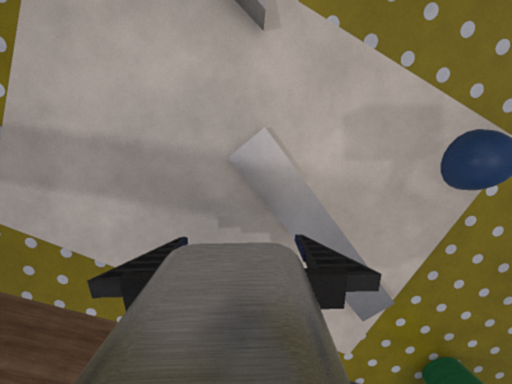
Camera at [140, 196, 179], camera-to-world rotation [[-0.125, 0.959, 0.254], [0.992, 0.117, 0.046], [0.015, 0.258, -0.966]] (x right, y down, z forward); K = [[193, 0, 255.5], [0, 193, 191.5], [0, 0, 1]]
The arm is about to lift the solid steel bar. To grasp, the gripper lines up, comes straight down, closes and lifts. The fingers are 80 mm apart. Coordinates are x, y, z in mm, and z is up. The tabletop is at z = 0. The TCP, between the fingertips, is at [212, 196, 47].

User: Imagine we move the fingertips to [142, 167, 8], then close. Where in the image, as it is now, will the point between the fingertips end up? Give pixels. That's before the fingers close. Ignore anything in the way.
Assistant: [219, 138]

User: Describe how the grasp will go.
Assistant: A finger hits the solid steel bar on the way in.

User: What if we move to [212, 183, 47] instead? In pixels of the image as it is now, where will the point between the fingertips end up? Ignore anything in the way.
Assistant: [223, 236]
